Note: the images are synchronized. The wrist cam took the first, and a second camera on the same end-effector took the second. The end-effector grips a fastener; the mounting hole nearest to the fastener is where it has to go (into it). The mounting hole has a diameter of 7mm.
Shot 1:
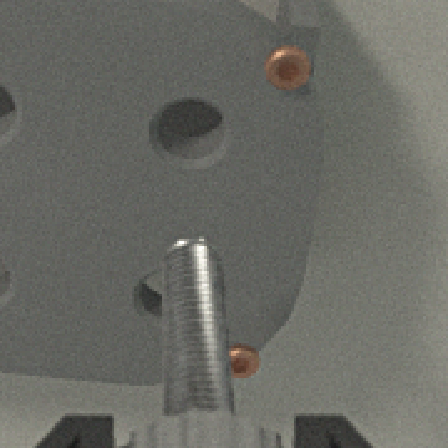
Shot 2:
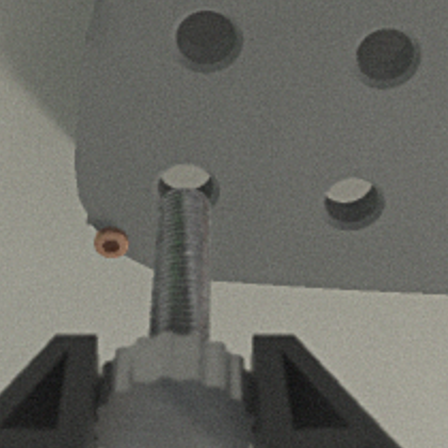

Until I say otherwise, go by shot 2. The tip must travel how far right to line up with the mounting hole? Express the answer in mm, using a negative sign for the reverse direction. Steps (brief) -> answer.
Tip at [185, 207], mounting hole at [185, 191]
Gap along the axis ≈ 12.8 mm
Pushed straight in, it lands at [184, 145]
Its miss has a component of 0.8 px left
Scale that way ≈ 8.08 px/mm
Offset = 0.8 / 8.08 = 0.1 mm
Answer: 0.1
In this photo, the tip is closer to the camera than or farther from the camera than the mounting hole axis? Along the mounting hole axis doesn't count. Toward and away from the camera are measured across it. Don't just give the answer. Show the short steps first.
Shot 2: tip at [185, 207], mounting hole at [185, 191]
Shot 1: tip at [192, 262], mounting hole at [190, 133]
Let g be the gap along the axis, d the offset away from shot 2's camera, and s the offset to the right in shot 2
s ≈ -0.1 mm
In shot 2 it looks 1.8 mm out along the axis: 0.58 g + 0.81 d = 1.8
In shot 1 it looks 12.3 mm out along the axis: 0.5 g - 0.86 d + 0.03 s = 12.3
Solving: g = 12.7 mm, d = -6.9 mm
Answer: Closer
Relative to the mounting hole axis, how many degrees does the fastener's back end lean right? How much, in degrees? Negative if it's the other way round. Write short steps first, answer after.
Tip at [185, 207]
30 mm back along its center line: [175, 401]
If it were straight, that would be at [187, 402]
The difference has a component of 11.7 px left
At about 11.12 px/mm, that's 11.7 / 11.12 = 1.1 mm
Its back end leans asin(1.1 / 30) = 2° that way, so its tip points right
Answer: -2
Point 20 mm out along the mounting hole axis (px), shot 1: [188, 248]
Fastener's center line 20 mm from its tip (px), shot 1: [198, 403]
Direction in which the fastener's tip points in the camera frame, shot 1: [-0.04, -0.45, 0.89]
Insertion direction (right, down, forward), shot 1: [0.00, -0.45, 0.89]
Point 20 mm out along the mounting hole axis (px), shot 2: [187, 295]
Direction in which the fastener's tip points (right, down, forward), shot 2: [0.04, -0.45, 0.89]
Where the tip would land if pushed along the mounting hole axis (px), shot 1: [193, 190]
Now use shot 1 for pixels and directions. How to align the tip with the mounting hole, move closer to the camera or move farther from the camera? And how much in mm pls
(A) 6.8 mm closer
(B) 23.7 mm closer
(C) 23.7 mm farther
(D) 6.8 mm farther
A
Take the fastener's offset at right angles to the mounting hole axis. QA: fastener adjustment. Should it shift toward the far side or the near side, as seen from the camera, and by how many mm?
Near side, 6.8 mm
